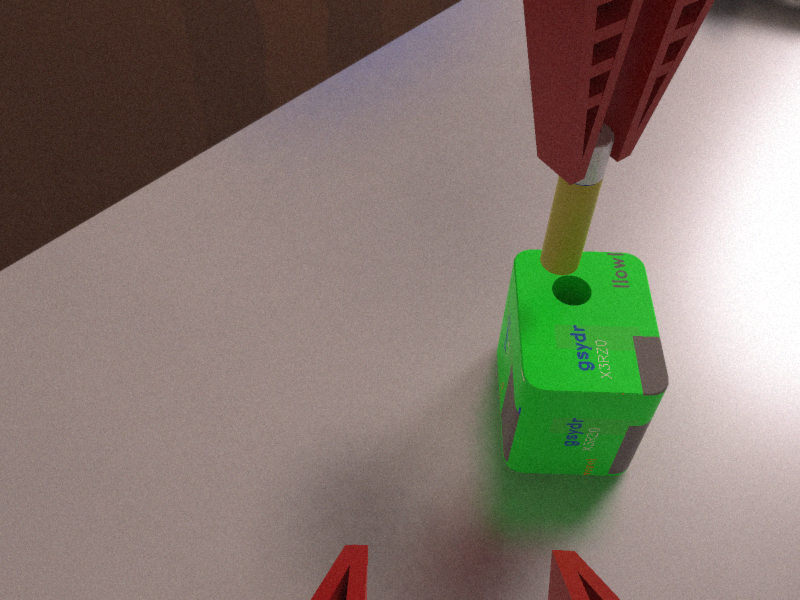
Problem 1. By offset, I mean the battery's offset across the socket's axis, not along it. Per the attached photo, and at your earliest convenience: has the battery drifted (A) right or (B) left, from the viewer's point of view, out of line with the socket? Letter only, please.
B

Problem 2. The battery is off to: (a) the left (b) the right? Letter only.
a

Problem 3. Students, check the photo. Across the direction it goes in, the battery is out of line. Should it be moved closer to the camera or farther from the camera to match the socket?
Closer
